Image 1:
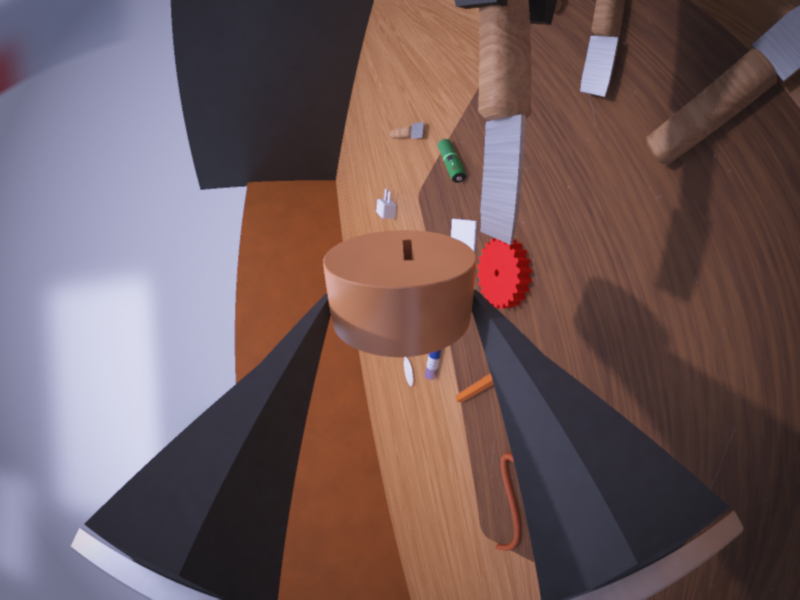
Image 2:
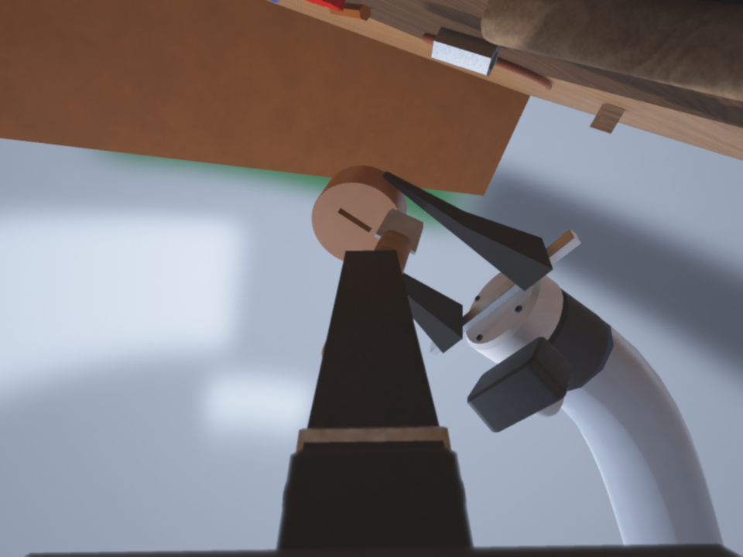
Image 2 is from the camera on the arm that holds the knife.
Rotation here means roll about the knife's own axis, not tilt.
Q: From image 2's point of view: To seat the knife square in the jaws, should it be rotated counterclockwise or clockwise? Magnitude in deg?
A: Counterclockwise, 19 degrees

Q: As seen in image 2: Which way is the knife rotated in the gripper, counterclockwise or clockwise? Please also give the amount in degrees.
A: Clockwise, 19 degrees

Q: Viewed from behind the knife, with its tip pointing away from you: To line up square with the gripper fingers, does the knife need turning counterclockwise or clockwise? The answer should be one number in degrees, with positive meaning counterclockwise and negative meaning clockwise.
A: 19
